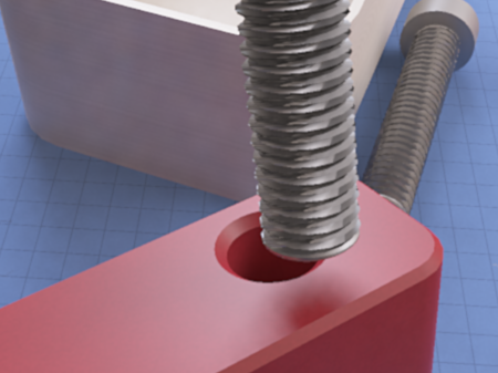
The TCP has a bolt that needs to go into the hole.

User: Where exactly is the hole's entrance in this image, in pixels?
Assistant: x=272, y=244
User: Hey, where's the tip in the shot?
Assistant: x=311, y=237
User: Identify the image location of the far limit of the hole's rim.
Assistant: x=271, y=215
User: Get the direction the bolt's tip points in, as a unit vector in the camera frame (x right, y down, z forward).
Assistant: [0.12, 0.84, 0.52]
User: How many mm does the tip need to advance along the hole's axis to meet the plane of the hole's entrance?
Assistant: 8.3 mm
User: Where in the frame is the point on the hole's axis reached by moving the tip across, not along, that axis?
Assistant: x=269, y=206
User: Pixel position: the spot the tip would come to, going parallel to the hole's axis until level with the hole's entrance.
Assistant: x=313, y=275
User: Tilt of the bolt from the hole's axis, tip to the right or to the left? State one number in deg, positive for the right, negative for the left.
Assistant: 1
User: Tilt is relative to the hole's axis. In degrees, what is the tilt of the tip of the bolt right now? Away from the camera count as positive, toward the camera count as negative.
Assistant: -8°
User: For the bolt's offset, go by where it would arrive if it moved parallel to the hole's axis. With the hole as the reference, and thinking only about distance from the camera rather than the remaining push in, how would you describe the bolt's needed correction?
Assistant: Further from the camera
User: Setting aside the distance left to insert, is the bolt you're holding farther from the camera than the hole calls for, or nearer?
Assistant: Nearer
